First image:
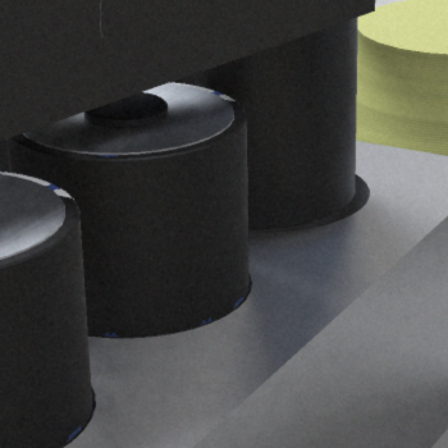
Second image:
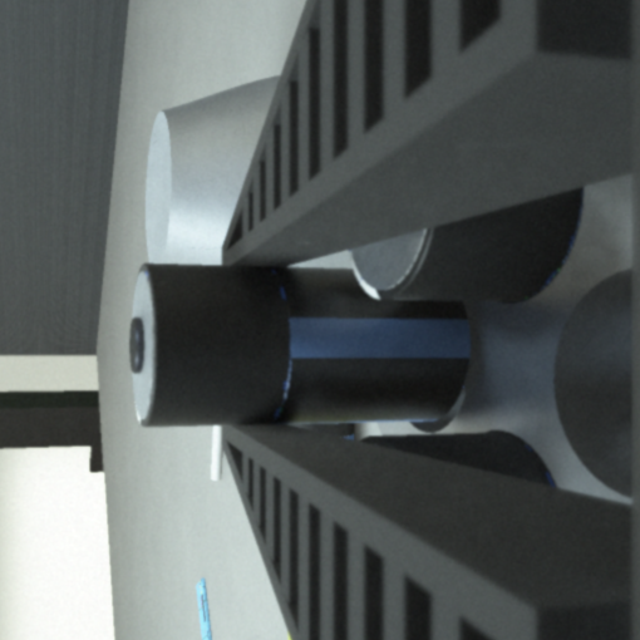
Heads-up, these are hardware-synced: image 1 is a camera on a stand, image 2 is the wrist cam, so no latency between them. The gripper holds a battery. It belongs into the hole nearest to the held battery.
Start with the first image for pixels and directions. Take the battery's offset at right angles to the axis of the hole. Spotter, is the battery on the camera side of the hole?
Yes

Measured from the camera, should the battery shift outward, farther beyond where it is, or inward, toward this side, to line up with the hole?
Outward

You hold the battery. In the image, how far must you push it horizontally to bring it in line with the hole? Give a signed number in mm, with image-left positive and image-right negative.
-1.7 mm
